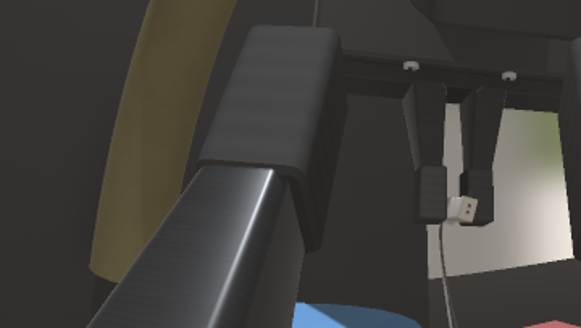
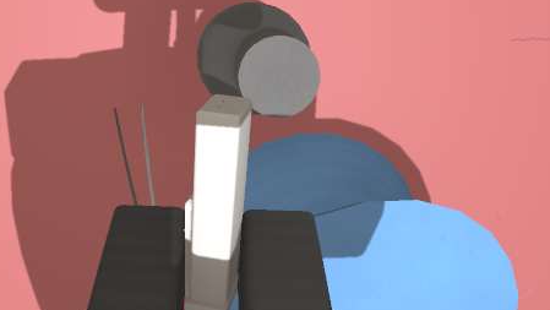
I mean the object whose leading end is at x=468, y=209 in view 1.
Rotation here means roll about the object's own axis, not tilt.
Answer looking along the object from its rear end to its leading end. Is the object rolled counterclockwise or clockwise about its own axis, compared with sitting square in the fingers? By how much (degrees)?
13.2° counterclockwise
